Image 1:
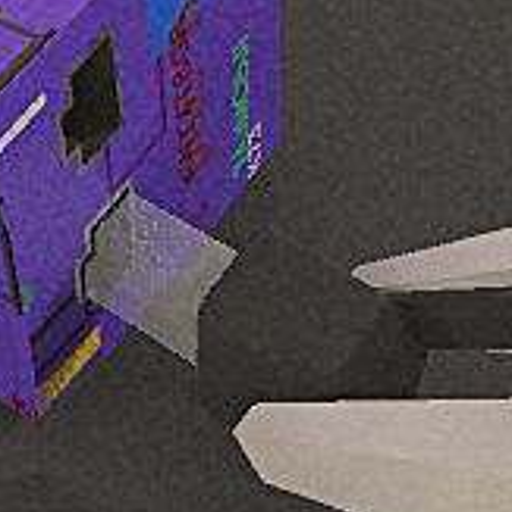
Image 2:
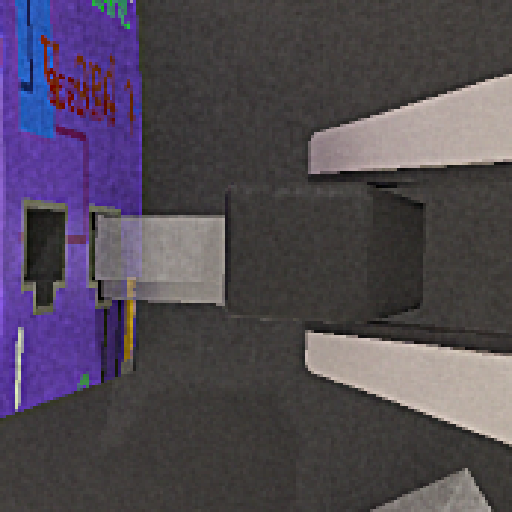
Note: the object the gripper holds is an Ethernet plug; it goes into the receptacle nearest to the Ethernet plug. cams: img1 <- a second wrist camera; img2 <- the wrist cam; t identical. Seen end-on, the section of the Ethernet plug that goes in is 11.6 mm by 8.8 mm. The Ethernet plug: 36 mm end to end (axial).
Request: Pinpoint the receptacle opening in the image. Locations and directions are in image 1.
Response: (112, 246)
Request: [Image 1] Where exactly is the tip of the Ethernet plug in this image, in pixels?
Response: (113, 247)
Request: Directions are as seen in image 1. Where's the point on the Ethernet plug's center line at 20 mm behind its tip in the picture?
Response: (267, 340)
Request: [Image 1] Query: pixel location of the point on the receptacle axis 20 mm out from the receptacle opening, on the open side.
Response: (265, 338)
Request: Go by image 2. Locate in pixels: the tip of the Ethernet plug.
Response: (107, 247)
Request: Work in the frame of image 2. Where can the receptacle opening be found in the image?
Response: (105, 247)
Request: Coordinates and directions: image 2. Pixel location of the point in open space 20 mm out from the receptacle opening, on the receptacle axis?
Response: (279, 251)
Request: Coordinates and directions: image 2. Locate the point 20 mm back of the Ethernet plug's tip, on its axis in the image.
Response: (281, 251)
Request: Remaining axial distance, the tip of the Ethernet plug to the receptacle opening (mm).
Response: 0 mm
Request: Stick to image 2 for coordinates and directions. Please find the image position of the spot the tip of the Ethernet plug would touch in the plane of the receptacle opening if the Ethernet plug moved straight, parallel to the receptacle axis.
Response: (105, 247)
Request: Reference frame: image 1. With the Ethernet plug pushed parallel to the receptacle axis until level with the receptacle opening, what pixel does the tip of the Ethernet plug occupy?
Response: (112, 246)
